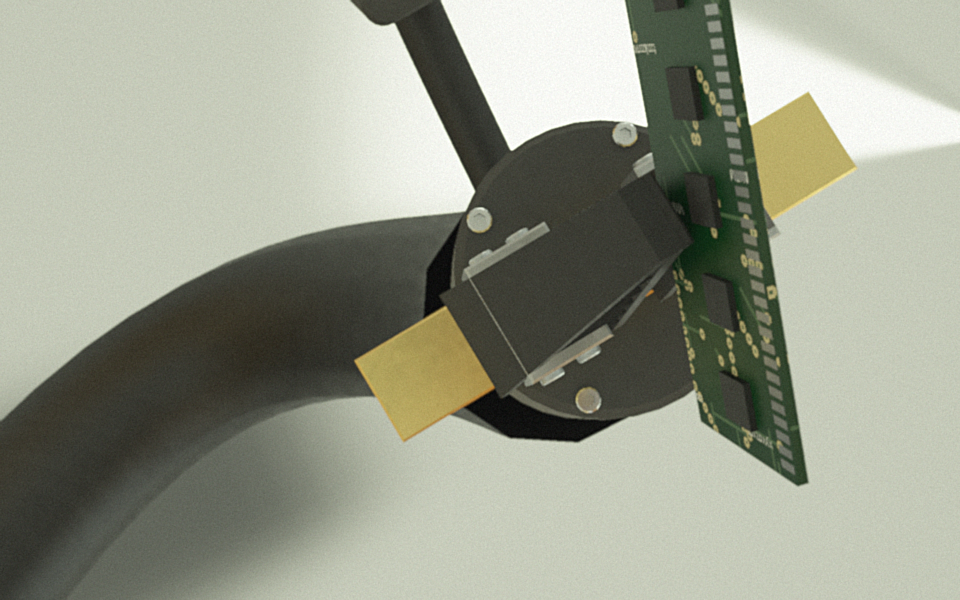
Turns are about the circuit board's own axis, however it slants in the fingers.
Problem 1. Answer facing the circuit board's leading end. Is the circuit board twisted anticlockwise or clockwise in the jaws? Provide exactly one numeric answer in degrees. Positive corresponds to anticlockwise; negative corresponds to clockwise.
-17
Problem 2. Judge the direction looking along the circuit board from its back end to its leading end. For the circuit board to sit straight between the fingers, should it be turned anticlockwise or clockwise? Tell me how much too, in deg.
Clockwise, 17 deg
